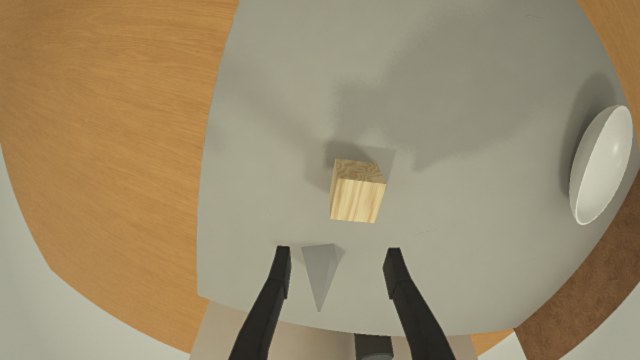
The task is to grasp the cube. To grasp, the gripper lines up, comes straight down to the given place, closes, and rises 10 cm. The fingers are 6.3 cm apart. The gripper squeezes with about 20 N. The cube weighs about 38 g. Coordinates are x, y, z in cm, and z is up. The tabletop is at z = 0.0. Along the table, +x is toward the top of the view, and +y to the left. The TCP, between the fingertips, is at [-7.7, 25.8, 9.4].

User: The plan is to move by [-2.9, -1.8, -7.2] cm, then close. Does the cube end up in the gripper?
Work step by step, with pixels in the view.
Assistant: Open fingertips: [320, 223] and [383, 224]
Their height above the table: 2.1 cm
Way in: clear.
Between the pads: nothing. They close 0.7 cm to the side of it.
Answer: No.

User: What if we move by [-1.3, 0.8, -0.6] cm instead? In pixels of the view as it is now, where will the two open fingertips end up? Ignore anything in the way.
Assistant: [281, 263] and [369, 265]

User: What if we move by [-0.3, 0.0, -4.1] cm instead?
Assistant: [297, 222] and [374, 223]
